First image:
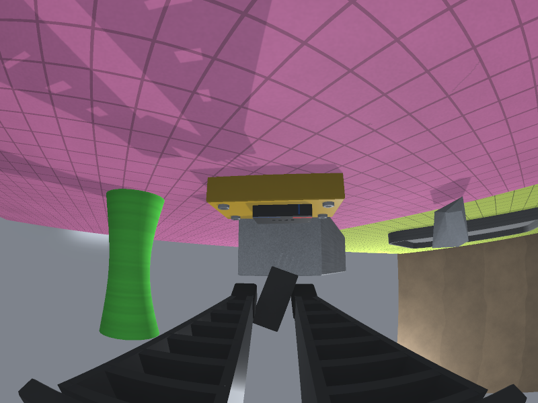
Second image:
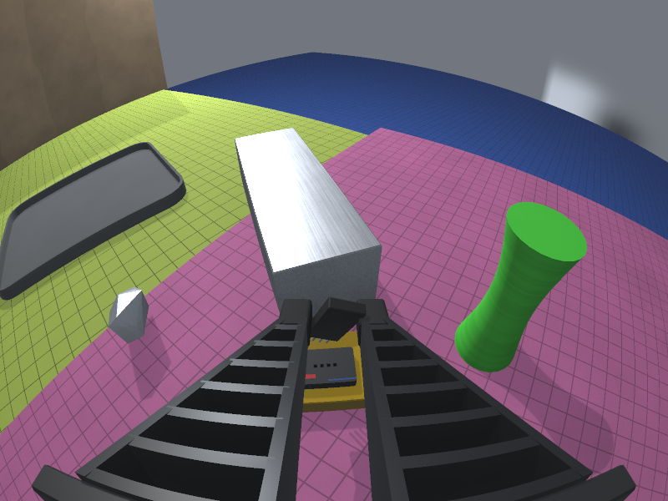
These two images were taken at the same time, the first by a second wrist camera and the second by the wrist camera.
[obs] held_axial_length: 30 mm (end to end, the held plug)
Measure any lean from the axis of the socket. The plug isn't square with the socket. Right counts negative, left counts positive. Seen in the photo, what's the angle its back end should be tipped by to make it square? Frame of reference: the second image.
19°

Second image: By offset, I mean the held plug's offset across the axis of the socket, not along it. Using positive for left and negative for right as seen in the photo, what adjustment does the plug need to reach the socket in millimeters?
-3 mm

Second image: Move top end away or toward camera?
away

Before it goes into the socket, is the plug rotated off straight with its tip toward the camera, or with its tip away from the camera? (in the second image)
It's rotated with its tip away from the camera.

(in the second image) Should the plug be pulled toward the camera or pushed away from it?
pulled
